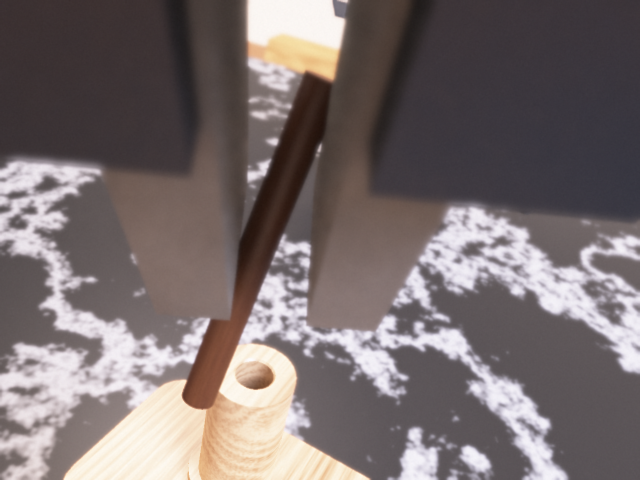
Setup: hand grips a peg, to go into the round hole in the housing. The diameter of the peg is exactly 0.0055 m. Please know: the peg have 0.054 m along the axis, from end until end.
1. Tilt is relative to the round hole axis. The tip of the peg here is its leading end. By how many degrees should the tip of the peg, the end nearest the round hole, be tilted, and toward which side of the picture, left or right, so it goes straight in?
11° to the right

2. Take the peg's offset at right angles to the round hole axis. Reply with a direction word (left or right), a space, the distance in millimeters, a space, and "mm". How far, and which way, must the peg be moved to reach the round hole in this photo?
right 8.9 mm

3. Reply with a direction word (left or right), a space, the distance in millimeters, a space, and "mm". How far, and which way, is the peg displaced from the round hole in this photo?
left 8.9 mm

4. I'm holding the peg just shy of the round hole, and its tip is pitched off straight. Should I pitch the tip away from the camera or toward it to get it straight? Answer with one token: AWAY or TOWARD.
AWAY

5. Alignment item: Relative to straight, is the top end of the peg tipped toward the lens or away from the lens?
The top end is tipped 10° away from the lens.

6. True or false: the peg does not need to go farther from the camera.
False

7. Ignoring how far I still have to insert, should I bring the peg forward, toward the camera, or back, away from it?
I should bring it back.
